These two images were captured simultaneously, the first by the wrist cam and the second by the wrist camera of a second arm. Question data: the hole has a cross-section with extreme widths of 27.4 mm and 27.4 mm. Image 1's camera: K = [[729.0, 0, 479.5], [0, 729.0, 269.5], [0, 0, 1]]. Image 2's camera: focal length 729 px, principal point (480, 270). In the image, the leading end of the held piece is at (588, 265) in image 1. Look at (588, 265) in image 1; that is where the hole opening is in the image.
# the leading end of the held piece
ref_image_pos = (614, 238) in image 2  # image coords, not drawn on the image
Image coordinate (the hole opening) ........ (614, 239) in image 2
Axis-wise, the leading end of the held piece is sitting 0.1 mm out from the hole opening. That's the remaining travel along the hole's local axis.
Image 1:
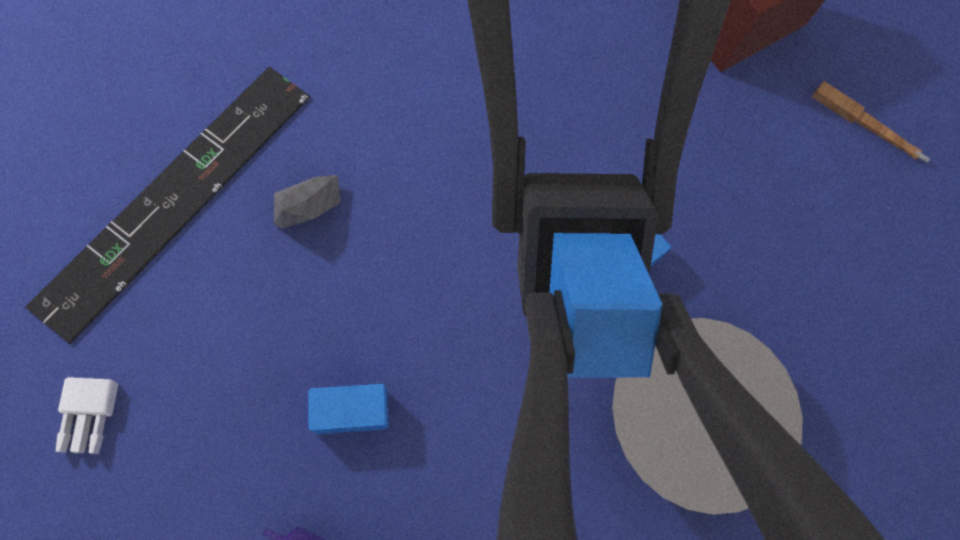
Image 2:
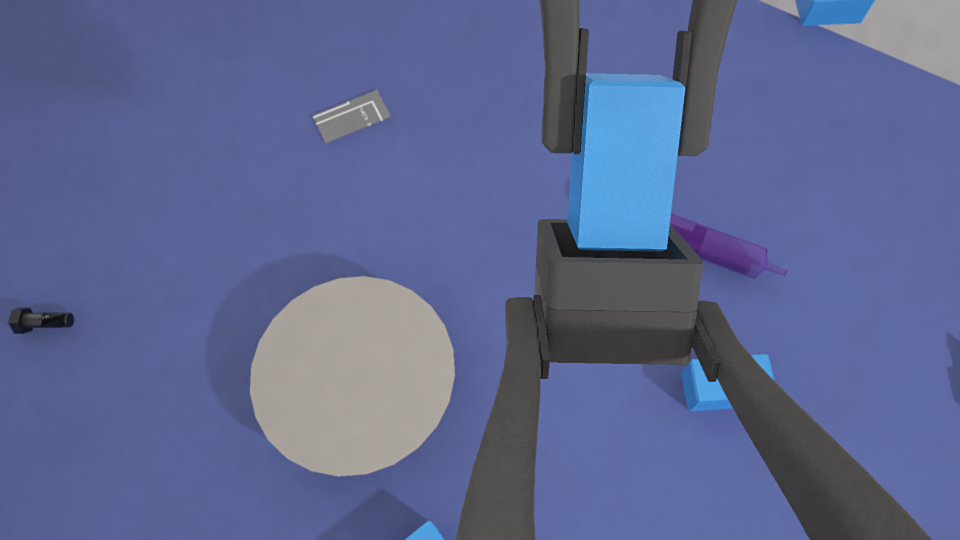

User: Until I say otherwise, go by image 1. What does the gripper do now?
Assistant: It's lined up and straight, so slide it straight in.
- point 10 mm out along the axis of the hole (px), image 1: (593, 283)
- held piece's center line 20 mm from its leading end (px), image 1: (600, 304)
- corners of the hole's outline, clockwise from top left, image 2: (550, 222), (658, 224), (688, 259), (562, 257)
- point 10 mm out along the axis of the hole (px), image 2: (617, 197)
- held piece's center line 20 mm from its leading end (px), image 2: (621, 154)
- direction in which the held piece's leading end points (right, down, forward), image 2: [-0.02, 0.94, 0.34]
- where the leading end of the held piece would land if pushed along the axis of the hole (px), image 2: (614, 239)
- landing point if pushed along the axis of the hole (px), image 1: (588, 265)
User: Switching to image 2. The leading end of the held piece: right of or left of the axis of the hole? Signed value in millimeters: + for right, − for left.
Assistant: 0.0
